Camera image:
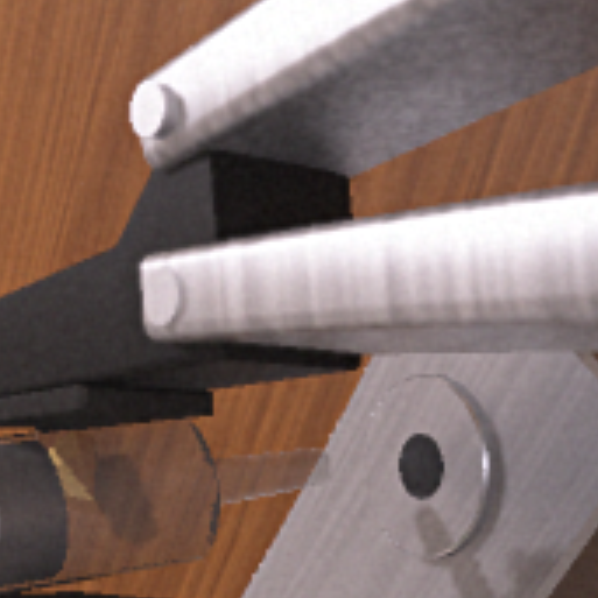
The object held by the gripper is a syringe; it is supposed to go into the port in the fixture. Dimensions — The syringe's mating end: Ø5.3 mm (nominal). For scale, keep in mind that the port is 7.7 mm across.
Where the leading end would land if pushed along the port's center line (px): (386, 463)
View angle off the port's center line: 44°

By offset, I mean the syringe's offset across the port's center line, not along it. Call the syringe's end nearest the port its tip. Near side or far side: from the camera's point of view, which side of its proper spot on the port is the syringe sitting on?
Far side
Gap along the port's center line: 11 mm
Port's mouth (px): (420, 466)
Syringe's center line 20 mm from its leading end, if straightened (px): (187, 470)
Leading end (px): (321, 465)
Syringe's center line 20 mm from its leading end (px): (177, 488)
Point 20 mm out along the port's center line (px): (298, 471)
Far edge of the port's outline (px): (399, 467)

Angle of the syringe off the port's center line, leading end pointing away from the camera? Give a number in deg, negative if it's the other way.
-7

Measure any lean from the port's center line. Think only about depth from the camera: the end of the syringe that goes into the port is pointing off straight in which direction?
Toward the camera

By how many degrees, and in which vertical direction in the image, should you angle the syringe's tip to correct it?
5° down

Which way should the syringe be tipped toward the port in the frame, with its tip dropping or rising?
dropping

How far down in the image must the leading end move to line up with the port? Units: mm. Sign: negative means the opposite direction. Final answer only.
1
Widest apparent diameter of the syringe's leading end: 36 px
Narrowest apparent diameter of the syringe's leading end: 19 px
